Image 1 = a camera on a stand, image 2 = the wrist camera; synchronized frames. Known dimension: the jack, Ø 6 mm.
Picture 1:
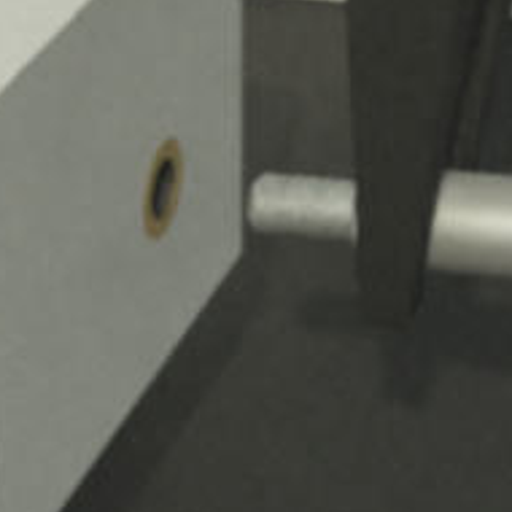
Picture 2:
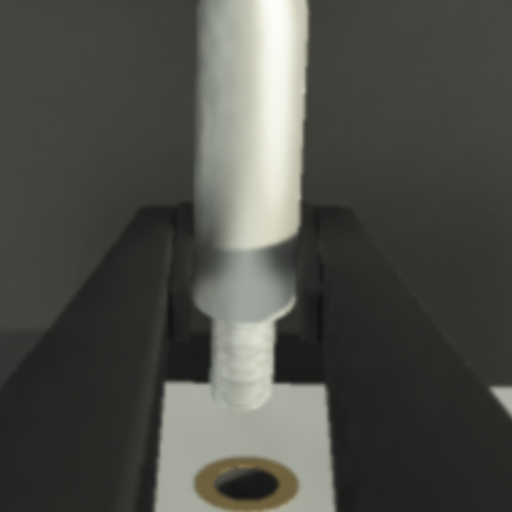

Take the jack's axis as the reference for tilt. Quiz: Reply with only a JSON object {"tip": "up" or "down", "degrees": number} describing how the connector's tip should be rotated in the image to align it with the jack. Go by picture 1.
{"tip": "up", "degrees": 5}

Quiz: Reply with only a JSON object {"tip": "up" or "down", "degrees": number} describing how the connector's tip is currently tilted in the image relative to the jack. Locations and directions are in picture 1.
{"tip": "down", "degrees": 5}

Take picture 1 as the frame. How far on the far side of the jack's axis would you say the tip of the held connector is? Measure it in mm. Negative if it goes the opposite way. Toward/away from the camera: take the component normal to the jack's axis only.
0.5

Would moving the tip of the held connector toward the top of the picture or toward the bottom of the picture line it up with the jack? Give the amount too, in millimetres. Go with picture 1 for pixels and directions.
Down, 0.3 mm

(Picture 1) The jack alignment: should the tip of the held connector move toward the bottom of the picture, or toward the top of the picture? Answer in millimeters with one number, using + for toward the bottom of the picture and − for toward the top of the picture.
0.3

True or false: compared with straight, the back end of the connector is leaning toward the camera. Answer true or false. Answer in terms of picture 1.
true
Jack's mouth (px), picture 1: (162, 188)
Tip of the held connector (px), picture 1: (255, 203)
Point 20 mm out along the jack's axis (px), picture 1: (369, 228)
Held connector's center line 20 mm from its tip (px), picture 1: (466, 223)
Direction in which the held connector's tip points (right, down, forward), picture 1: [-0.91, -0.08, 0.41]
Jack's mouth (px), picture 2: (246, 484)
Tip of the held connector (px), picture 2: (241, 398)
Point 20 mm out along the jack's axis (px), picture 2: (249, 288)
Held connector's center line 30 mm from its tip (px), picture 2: (250, 100)
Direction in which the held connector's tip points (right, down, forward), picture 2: [-0.01, 0.87, 0.50]
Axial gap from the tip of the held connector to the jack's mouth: 8.9 mm
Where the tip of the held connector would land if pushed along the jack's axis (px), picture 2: (240, 484)
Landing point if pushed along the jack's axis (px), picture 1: (165, 185)

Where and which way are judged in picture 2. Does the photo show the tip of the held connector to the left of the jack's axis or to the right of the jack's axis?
Left

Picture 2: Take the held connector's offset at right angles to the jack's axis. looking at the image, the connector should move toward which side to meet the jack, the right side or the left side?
the right side
